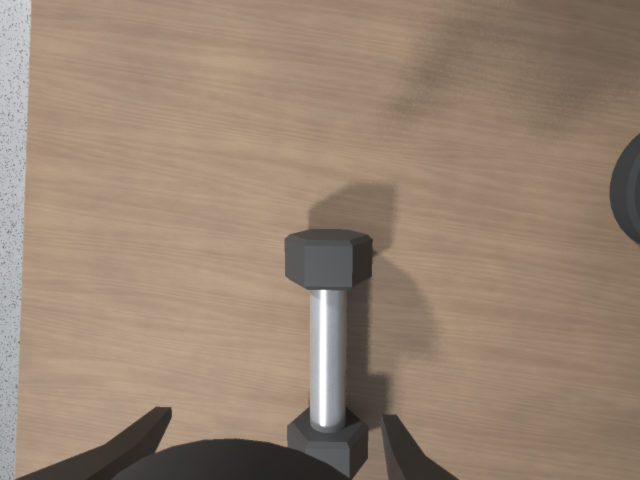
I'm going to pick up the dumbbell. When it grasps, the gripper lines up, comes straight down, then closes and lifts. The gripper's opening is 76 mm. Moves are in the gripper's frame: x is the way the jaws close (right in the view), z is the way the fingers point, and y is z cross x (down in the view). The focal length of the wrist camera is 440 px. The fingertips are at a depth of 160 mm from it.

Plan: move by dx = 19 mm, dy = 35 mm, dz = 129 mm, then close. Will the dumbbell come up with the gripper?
Yes

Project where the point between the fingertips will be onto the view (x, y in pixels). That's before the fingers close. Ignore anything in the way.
(328, 353)

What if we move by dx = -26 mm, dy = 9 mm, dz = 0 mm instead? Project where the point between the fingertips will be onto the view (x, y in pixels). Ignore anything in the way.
(205, 436)

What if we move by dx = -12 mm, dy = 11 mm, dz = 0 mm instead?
(242, 441)
